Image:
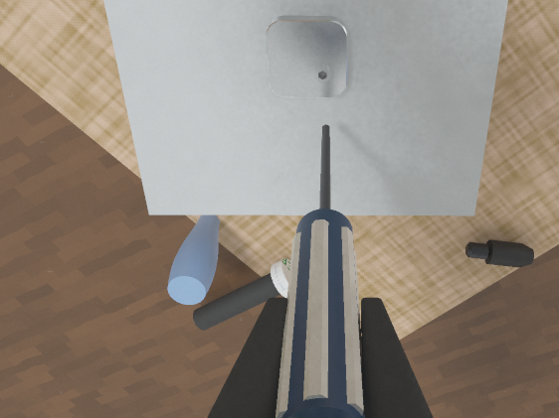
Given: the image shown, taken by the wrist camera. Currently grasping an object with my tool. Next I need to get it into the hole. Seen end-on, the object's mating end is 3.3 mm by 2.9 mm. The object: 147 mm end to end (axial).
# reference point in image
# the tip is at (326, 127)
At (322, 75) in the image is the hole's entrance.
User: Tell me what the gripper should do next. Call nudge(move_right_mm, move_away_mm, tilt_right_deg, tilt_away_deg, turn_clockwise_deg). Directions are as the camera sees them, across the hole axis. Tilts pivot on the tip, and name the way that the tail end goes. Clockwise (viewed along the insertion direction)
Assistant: nudge(-2.5, -18.2, -1, 2, 1)
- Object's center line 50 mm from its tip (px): (325, 189)
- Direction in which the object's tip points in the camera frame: [-0.02, -0.53, 0.85]
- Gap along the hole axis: 8 mm
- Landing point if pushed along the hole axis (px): (326, 119)
